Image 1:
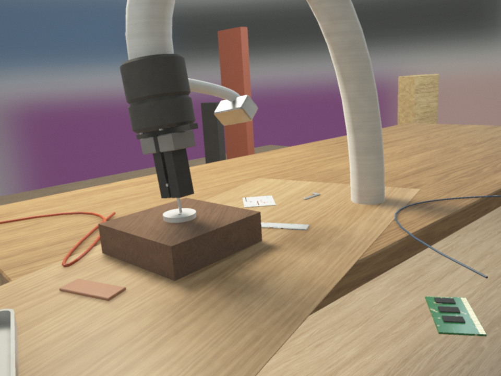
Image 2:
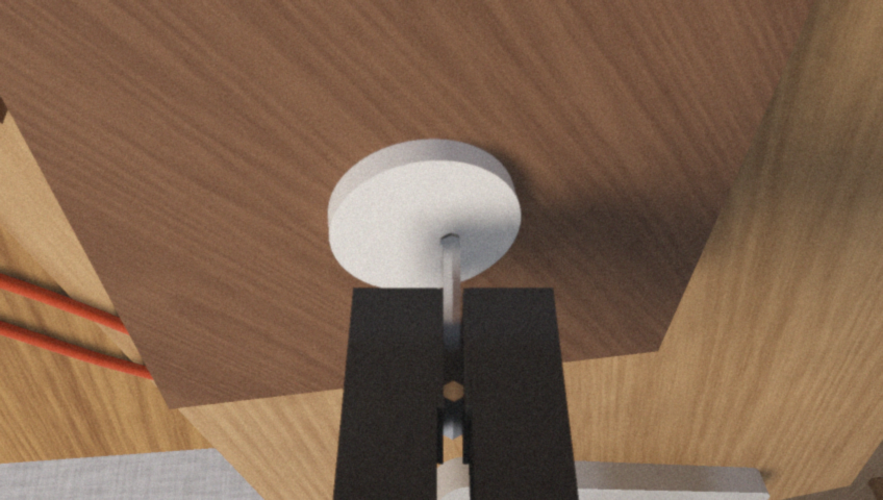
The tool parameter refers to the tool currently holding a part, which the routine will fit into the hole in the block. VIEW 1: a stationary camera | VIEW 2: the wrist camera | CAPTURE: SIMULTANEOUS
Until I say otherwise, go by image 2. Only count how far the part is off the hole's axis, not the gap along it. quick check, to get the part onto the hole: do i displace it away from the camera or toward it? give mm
away from the camera, 2 mm
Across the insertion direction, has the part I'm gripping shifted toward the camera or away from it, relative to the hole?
It has shifted toward the camera.
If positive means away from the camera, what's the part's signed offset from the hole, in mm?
-2 mm
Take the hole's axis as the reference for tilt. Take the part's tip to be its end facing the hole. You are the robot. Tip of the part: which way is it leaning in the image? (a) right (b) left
a
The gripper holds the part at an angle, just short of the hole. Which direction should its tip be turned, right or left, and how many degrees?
Left, 8 degrees
